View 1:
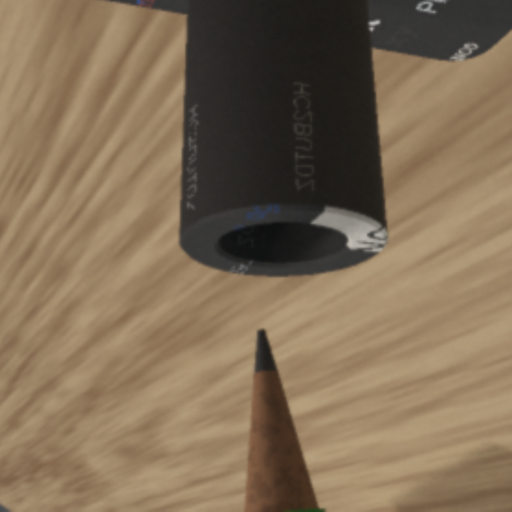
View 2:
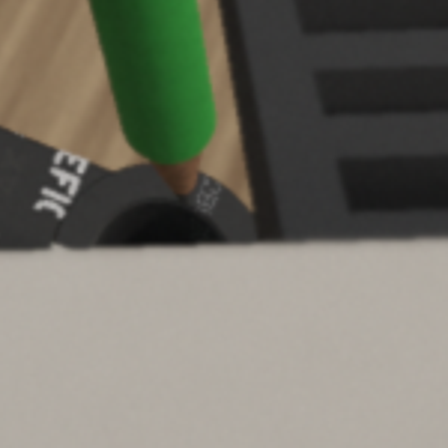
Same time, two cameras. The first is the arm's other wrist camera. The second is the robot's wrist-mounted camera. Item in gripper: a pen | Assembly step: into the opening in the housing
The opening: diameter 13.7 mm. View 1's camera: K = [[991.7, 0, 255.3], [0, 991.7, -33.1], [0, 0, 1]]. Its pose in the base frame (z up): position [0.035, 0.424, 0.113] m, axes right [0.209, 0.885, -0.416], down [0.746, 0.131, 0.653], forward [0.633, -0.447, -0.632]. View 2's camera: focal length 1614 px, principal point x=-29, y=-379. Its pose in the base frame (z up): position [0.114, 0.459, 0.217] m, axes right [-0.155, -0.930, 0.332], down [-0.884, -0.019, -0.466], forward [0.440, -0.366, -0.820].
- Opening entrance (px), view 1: x=283, y=246
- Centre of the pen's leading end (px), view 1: x=261, y=329
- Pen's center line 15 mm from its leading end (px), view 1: x=279, y=490
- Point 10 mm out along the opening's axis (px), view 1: x=285, y=344
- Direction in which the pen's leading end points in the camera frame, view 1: [-0.11, -0.84, 0.52]
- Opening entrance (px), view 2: x=160, y=270
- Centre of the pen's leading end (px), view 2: x=185, y=201
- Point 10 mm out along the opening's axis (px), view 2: x=160, y=232
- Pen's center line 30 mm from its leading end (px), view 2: x=152, y=44
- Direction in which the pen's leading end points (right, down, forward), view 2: [0.19, 0.68, 0.71]
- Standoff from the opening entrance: 7.5 mm
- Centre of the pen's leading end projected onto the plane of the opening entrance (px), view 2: x=184, y=230
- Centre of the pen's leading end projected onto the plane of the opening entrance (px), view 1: x=260, y=258
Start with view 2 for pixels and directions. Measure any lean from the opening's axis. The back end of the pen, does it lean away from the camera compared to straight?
Yes
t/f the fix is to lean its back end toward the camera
true
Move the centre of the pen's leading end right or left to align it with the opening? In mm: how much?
Left, 2.3 mm
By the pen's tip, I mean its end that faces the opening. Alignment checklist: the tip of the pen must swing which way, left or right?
left
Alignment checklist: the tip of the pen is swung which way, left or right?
right
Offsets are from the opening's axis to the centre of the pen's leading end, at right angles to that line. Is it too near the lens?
No
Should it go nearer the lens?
Yes
